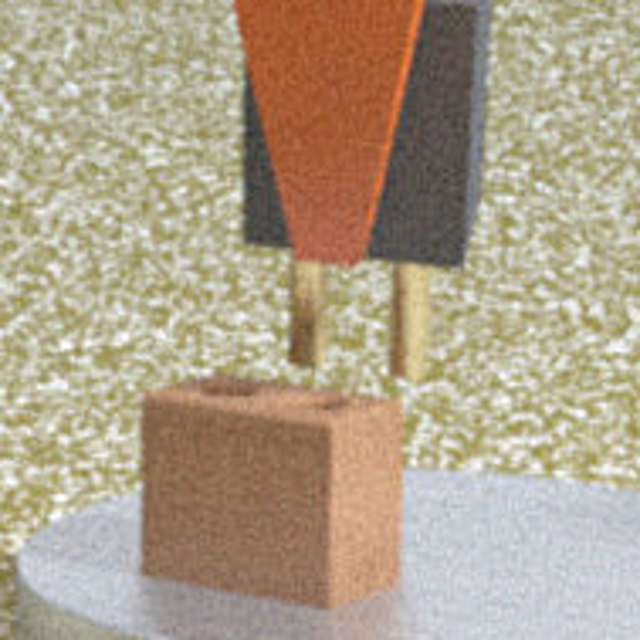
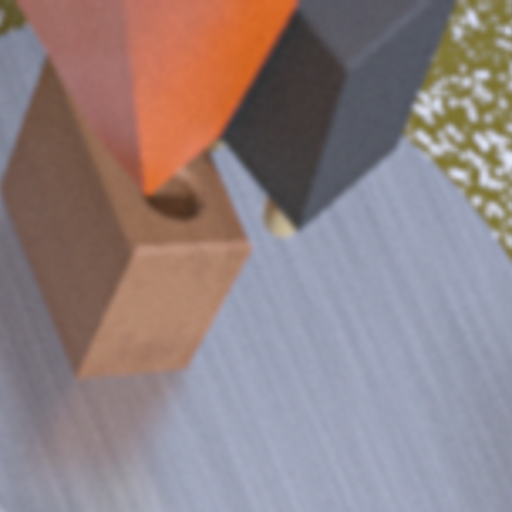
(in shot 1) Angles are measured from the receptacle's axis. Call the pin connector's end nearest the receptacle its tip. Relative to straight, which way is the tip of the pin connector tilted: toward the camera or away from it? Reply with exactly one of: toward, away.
away
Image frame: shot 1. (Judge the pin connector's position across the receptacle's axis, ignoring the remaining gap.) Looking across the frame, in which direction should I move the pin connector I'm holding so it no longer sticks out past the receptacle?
To the left.
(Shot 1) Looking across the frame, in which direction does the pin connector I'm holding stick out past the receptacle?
To the right.
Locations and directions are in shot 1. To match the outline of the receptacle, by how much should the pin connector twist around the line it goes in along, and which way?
Clockwise, 24°.
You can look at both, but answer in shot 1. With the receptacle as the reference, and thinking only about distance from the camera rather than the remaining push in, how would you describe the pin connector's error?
Further from the camera than the target
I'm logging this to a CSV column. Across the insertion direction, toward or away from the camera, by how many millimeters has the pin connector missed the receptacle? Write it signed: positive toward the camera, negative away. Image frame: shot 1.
-1.8
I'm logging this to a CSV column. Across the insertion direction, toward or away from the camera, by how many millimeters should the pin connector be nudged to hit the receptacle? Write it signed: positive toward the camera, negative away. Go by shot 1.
1.8
